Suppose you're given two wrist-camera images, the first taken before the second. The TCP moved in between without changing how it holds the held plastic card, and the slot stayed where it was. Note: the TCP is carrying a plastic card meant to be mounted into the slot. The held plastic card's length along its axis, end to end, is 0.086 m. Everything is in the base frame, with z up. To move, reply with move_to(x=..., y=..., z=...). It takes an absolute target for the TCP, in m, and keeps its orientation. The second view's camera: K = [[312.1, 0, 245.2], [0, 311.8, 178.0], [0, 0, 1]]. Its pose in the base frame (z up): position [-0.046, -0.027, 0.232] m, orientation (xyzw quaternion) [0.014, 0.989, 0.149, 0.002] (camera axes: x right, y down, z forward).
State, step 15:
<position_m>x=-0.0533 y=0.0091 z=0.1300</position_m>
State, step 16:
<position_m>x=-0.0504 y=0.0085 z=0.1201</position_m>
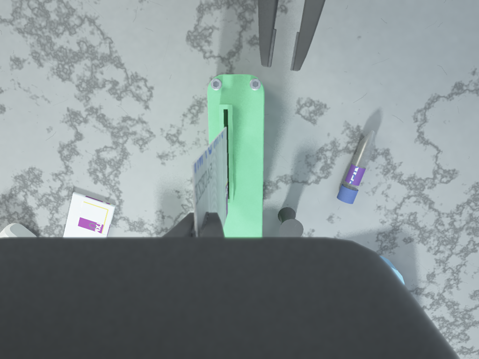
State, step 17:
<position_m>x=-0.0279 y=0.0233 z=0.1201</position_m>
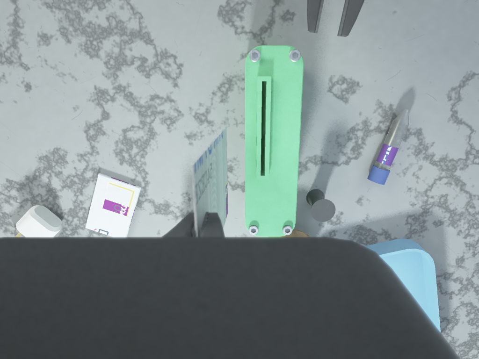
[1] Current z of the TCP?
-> 0.1201
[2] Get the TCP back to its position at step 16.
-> move_to(x=-0.0504, y=0.0085, z=0.1201)
